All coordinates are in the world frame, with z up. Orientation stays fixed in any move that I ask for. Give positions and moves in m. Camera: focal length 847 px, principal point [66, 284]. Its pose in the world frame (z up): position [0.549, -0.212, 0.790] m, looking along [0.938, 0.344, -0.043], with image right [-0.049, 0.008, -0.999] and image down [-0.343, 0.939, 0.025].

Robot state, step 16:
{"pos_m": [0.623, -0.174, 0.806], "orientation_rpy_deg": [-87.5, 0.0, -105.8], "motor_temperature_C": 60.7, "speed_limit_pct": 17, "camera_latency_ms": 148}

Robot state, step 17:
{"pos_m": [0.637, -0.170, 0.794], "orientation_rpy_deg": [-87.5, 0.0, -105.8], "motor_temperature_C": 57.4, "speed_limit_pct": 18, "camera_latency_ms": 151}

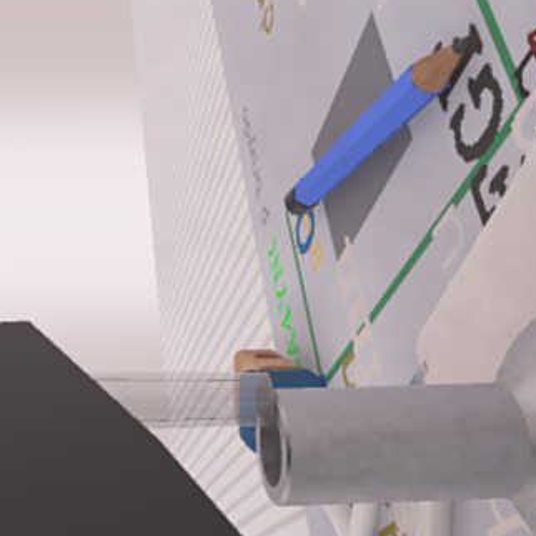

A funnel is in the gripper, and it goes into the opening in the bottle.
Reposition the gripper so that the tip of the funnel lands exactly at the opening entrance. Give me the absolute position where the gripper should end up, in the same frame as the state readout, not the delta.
[0.635, -0.165, 0.794]

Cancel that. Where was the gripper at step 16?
[0.623, -0.174, 0.806]

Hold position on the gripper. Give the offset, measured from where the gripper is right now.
[0.000, 0.000, 0.000]
